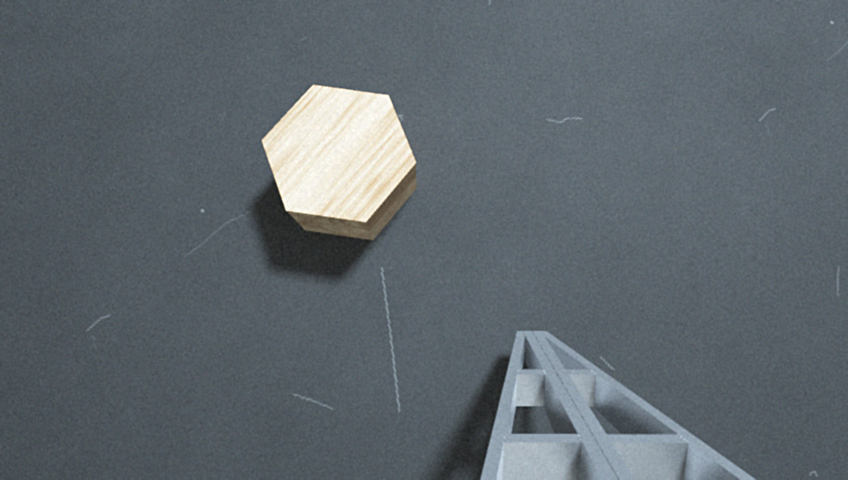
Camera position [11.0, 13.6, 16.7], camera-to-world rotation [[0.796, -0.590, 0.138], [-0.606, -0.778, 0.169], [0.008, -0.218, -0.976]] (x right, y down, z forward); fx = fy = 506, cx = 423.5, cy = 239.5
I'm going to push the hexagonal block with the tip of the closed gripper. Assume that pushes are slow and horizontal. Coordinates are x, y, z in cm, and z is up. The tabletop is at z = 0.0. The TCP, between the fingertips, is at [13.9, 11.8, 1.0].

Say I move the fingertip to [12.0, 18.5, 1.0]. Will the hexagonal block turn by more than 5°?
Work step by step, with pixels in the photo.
The push goes from [531, 342] to [353, 209].
In the photo, it goes mostly left.
The center of mass is at [344, 166].
The push's line passes below the center of mass.
Pushing left, below the center of mass, turns it clockwise.
Answer: Yes

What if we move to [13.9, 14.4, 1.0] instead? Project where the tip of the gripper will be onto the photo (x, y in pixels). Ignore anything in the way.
[477, 274]

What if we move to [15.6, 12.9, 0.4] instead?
[545, 282]

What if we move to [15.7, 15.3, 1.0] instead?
[505, 220]

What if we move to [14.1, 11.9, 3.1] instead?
[551, 333]
